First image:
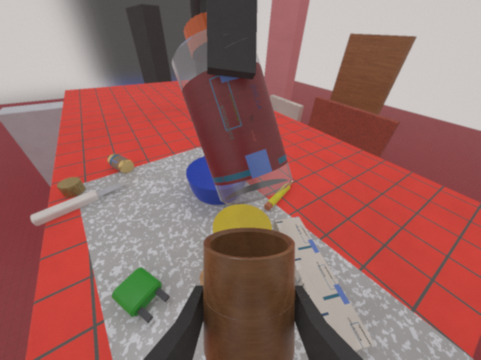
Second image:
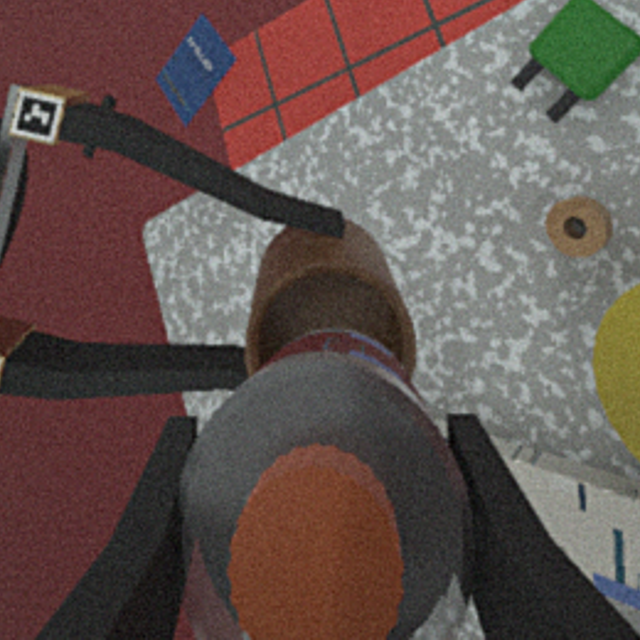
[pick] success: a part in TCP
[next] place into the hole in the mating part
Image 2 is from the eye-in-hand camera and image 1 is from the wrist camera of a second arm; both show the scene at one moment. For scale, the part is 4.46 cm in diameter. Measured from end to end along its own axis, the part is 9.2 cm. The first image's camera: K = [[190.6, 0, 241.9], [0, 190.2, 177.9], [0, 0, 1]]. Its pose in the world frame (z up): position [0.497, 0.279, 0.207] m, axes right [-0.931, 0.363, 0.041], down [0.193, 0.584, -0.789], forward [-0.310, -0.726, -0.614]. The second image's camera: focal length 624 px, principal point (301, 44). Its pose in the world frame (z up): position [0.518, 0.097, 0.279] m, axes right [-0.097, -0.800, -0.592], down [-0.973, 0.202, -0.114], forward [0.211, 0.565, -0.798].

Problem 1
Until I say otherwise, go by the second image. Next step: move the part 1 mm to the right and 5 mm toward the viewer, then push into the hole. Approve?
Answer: Not yet. Swing the part's tail end 3° to the right and 20° away from the viewer, pivoting on its leading end. Then make that move, and slide it straight in.
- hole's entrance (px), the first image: (248, 239)
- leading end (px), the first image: (256, 190)
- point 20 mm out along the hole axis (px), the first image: (248, 206)
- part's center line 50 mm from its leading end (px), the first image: (230, 108)
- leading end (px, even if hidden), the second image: (336, 420)
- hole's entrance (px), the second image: (330, 349)
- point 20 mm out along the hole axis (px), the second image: (334, 383)
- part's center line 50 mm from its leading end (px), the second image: (328, 474)
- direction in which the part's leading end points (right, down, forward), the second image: [0.08, 0.36, 0.93]
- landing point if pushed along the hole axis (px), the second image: (330, 365)
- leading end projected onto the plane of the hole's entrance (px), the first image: (256, 239)
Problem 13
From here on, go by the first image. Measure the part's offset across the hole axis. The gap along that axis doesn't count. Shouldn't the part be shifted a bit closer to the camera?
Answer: Yes
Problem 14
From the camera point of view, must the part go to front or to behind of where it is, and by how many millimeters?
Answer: To front, 1 mm
